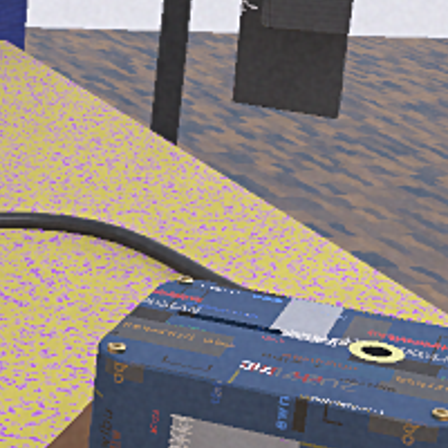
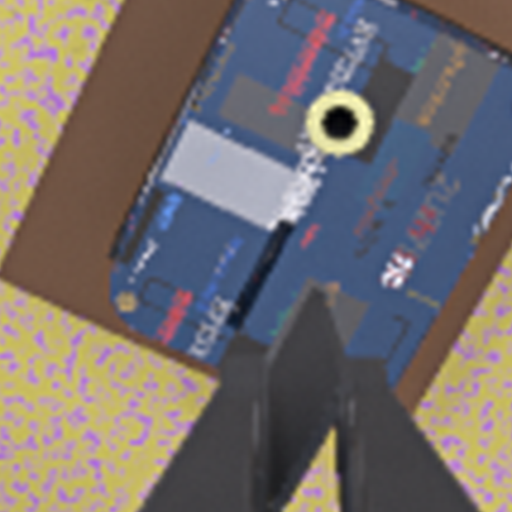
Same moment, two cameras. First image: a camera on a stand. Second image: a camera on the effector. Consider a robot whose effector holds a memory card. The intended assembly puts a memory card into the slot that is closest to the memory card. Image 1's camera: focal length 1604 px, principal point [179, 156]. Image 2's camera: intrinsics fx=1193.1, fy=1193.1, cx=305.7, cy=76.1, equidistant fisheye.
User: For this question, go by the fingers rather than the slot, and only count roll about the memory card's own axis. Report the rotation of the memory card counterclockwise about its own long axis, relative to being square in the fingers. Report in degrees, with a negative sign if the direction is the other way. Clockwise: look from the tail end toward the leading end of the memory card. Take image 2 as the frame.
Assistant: -27
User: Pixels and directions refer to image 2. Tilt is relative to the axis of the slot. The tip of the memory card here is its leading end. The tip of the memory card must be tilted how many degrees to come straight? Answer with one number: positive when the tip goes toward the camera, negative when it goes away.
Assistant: -2°
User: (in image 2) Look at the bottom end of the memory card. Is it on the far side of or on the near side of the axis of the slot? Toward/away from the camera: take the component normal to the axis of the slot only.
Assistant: near side
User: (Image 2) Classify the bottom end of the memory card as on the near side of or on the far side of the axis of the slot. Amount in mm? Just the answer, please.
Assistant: 6.2 mm to the near side
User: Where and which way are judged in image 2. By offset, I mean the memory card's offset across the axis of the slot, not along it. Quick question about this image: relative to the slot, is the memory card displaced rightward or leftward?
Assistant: It's displaced rightward.
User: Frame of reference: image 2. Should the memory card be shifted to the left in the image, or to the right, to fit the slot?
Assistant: It should be shifted to the left.
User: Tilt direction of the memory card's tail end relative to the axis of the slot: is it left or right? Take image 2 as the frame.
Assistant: right
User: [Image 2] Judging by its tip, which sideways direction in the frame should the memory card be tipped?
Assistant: Right
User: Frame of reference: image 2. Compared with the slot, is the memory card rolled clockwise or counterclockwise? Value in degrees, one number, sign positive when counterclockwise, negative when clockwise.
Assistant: 0
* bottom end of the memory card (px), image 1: [285, 109]
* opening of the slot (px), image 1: [229, 322]
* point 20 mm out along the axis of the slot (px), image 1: [238, 239]
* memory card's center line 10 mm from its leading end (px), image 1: [289, 66]
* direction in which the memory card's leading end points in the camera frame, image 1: [-0.08, 0.94, 0.32]
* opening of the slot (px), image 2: [259, 274]
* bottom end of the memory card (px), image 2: [283, 352]
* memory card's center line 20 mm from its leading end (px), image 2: [297, 414]
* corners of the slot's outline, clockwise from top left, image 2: [280, 216], [296, 224], [239, 331], [223, 323]
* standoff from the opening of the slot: 51.8 mm
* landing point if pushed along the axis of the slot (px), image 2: [277, 245]
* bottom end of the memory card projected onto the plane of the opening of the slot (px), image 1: [258, 328]
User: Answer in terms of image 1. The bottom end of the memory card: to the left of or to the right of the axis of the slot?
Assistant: right
